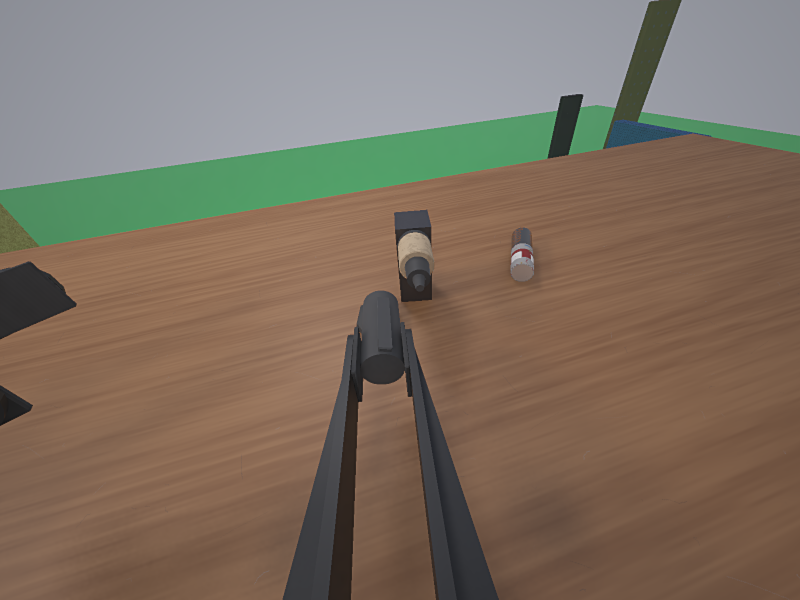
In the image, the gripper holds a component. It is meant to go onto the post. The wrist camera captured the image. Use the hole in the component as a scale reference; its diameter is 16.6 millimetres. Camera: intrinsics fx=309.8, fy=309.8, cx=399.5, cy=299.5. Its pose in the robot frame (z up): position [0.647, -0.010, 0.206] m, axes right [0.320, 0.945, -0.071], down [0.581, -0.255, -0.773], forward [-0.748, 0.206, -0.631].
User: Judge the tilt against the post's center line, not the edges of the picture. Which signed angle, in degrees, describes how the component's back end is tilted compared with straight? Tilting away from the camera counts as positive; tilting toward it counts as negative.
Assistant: -3°
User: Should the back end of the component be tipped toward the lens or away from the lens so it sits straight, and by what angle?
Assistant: Away from the lens, 3°
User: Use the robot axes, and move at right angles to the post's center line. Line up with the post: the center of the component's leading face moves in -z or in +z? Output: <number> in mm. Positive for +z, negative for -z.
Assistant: -1.3
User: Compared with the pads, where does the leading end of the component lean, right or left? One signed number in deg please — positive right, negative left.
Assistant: 0
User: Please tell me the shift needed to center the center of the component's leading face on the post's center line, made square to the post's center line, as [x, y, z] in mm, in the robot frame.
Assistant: [6.5, 21.5, -1.3]
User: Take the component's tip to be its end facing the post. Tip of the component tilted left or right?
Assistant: Left
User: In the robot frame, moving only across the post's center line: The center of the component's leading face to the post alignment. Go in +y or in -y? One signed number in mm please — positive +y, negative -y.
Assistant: 21.5
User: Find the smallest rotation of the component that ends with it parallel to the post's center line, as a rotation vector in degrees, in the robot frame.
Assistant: [1, 3, -2]
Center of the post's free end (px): [420, 288]
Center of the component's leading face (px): [380, 304]
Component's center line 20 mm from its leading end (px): [381, 329]
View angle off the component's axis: 37°
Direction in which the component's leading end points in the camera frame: [-0.07, -0.58, 0.81]
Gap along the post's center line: 13.5 mm
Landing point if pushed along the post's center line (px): [381, 289]
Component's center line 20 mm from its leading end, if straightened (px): [380, 330]
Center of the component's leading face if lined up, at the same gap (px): [422, 303]
